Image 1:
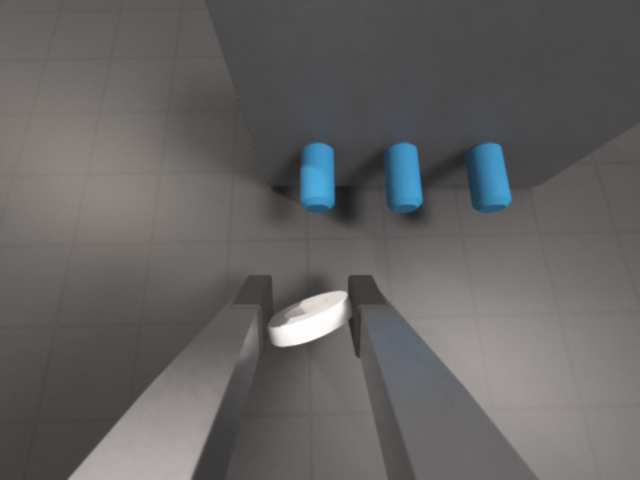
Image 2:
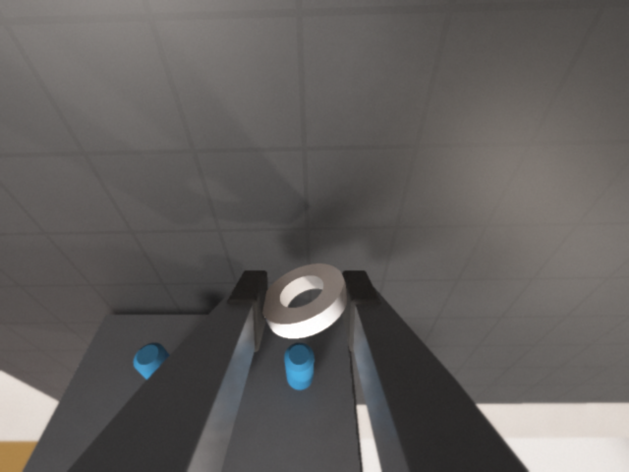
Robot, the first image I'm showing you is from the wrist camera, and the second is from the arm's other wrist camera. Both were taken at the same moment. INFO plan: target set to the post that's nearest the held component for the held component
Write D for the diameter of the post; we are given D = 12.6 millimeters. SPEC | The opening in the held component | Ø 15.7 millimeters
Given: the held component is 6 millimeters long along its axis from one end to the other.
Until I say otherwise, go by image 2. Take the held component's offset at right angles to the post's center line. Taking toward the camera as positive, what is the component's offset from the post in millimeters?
-2.3 mm
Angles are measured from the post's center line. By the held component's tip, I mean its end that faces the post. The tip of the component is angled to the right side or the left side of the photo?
It is angled to the right side.
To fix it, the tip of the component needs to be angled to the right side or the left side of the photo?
It needs to be angled to the left side.
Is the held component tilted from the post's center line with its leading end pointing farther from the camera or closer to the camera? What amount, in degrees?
18 degrees closer
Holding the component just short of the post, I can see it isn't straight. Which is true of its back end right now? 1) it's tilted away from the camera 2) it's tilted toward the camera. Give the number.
1
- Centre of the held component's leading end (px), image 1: [306, 307]
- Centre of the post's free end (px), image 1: [317, 208]
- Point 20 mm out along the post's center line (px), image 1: [317, 262]
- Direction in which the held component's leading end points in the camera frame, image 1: [-0.34, -0.94, -0.01]
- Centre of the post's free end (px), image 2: [299, 354]
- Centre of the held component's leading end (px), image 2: [307, 304]
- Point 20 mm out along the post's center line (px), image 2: [297, 331]
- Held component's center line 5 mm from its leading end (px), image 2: [302, 293]
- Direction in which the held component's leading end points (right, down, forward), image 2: [0.34, 0.83, 0.43]
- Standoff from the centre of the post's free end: 35.0 mm
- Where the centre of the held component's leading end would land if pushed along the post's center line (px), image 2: [307, 348]
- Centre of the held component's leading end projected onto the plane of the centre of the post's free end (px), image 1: [307, 211]
